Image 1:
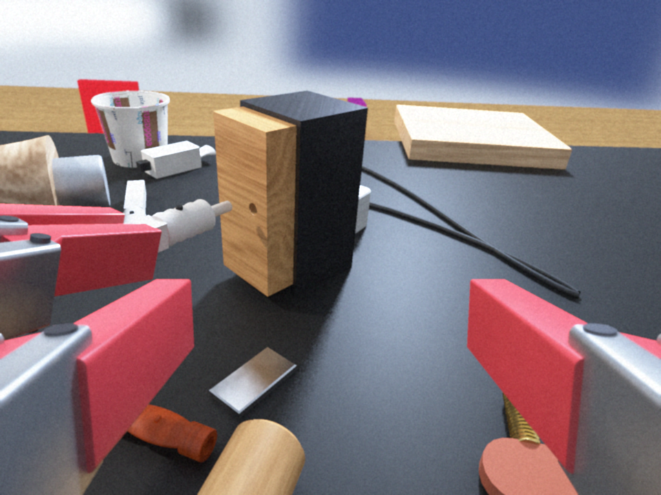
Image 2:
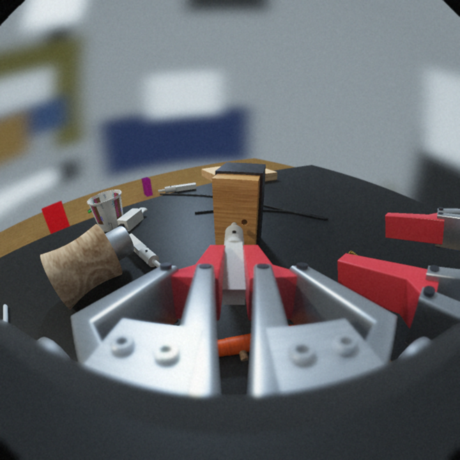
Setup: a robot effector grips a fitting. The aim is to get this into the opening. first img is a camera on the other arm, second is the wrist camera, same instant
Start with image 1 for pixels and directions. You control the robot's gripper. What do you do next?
Swing the fitting's tail end 2° up in the image and 13° away from the camera, pivoting on its tip. Shift the fitting 4.7 mm down in the image and 5.8 mm towards the camera. Then push it straight in.
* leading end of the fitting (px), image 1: (228, 206)
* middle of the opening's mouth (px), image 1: (252, 209)
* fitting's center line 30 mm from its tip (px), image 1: (175, 225)
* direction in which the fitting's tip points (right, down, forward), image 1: [0.53, -0.33, 0.78]
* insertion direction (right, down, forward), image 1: [0.70, -0.33, 0.63]
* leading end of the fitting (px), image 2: (234, 224)
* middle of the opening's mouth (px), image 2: (244, 222)
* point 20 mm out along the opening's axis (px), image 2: (240, 234)
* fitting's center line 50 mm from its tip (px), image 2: (234, 258)
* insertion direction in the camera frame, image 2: [0.21, -0.50, 0.84]
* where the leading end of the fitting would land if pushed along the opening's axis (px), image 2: (236, 220)
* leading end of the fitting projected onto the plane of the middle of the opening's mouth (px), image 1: (243, 201)
